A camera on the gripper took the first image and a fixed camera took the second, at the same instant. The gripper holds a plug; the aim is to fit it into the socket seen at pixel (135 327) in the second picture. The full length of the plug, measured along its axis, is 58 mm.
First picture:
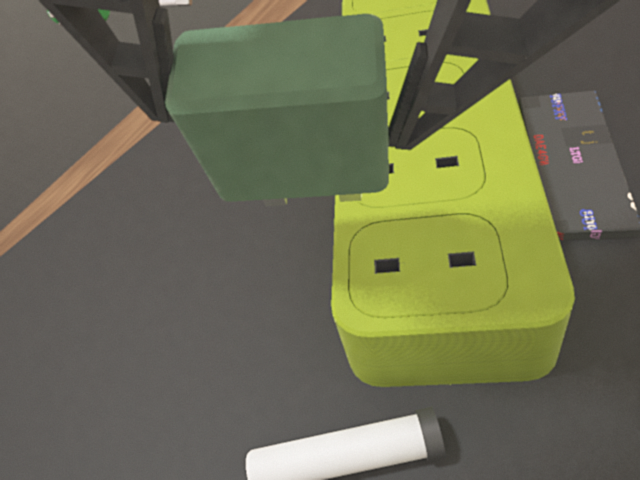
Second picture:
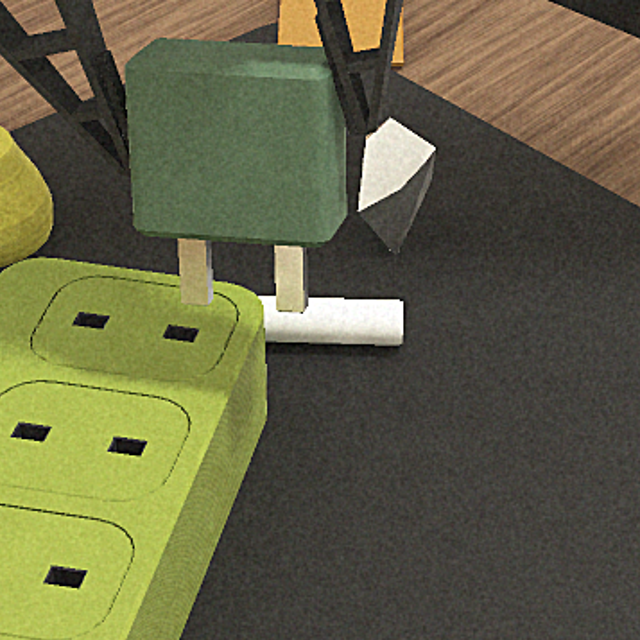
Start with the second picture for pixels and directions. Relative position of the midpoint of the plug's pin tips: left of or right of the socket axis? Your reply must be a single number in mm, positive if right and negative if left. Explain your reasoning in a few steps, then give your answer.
Tip at [244, 306], socket at [135, 327]
Gap along the axis ≈ 19.9 mm
Pushed straight in, it lands at [247, 375]
Its miss has a component of 108.2 px right
Scale that way ≈ 4.31 px/mm
Offset = 108.2 / 4.31 = 25.1 mm
Final answer: 25.1
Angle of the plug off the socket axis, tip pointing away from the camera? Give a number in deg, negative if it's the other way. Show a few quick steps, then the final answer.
If it were straight, the plug would be seen about 53° from end-on
It's seen about 69° from end-on
Its tail end leans 69 - 53 = 16° farther from the camera, so its tip points closer to the camera
Final answer: -16
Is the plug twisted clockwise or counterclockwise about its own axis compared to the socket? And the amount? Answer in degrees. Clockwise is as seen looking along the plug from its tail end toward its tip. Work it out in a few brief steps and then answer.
Across its tip, its midline runs from [183, 302] to [306, 311]
Matched to the socket, that would run from [183, 302] to [306, 311]
So it's rolled about 0°
Final answer: 0 degrees
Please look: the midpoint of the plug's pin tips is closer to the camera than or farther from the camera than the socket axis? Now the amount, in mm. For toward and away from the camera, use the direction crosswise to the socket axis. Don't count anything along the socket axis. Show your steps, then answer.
The second picture: tip at [244, 306], socket at [135, 327]
The first picture: tip at [313, 198], socket at [423, 262]
Let g be the gap along the axis, d the offset away from the second picture's camera, and s the offset to the right in the second picture
s ≈ 25.1 mm
In the second picture it looks 3.0 mm out along the axis: 0.8 g + 0.6 d - 0.02 s = 3.0
In the first picture it looks 21.3 mm out along the axis: 0.6 g - 0.76 d - 0.25 s = 21.3
Solving: g = 19.8 mm, d = -20.6 mm
Final answer: closer, 20.6 mm
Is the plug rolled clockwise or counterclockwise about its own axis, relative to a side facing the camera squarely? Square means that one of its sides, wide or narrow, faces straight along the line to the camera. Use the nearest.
clockwise
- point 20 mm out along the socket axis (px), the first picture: [420, 218]
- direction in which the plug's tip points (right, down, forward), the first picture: [0.13, 0.42, 0.90]
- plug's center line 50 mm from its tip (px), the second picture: [236, 89]
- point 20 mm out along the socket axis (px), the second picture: [130, 258]
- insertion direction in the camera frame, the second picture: [-0.06, 0.77, 0.64]
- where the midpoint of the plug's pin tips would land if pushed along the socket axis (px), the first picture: [326, 240]
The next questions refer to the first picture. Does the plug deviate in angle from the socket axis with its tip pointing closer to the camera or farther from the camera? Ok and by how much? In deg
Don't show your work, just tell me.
farther, 15 degrees
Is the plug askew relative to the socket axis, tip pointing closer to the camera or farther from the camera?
farther
